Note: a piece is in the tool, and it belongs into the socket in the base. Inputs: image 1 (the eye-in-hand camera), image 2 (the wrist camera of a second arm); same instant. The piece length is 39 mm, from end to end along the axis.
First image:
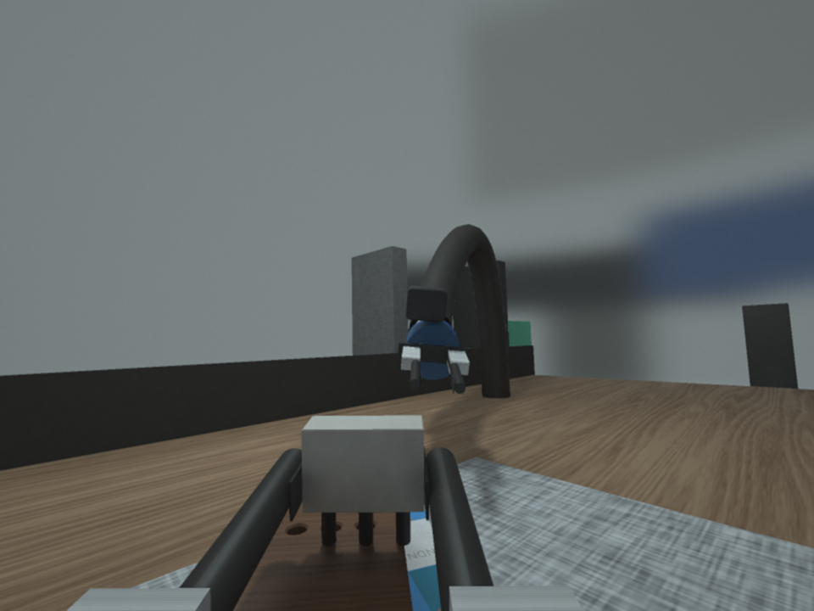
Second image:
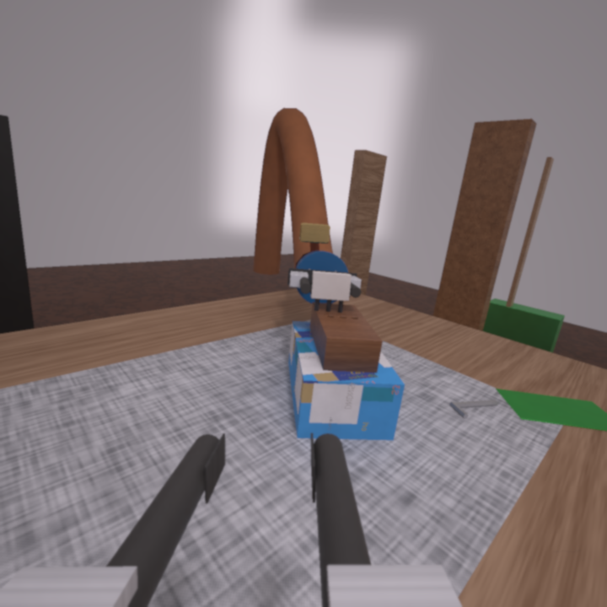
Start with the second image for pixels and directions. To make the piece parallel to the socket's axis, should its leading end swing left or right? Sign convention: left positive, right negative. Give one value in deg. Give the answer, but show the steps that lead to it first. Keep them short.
Leading end at x=328, y=311
30 mm back along its center line: x=331, y=281
If it were straight, that would be at x=331, y=282
The difference has a component of 1.1 px left
At about 1.01 px/mm, that's 1.1 / 1.01 = 1.1 mm
Its top leans asin(1.1 / 30) = 2° that way, so its leading end points right
=> 2
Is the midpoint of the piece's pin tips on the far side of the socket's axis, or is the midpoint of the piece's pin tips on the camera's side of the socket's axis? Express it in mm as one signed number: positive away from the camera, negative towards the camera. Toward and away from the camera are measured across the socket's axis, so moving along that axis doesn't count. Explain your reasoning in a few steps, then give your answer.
The second image: leading end at x=328, y=311, socket at x=342, y=316
The first image: leading end at x=366, y=541, socket at x=331, y=526
Let g be the gap along the axis, d the offset away from the second image's camera, and s the offset to the right in the second image
s ≈ -14.9 mm
In the second image it looks 3.3 mm out along the axis: 0.95 g + 0.31 d + 0.01 s = 3.3
In the first image it looks -5.2 mm out along the axis: 0.91 g - 0.4 d + 0.14 s = -5.2
Solving: g = 0.6 mm, d = 9.2 mm
=> 9.2
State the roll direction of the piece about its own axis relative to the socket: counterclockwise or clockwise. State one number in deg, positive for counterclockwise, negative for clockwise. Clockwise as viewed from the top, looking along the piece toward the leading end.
-5
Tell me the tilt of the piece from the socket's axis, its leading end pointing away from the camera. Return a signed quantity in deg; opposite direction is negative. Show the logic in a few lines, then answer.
If it were straight, the piece would be seen about 73° from end-on
It's seen about 79° from end-on
Its top leans 79 - 73 = 6° away from the camera, so its leading end points towards the camera
=> -6
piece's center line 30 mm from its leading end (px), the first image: x=365, y=449
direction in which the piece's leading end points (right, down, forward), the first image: [0.01, 1.00, 0.04]
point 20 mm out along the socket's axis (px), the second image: x=345, y=297
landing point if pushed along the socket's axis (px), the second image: x=328, y=312
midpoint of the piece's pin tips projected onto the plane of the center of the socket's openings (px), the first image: x=366, y=543
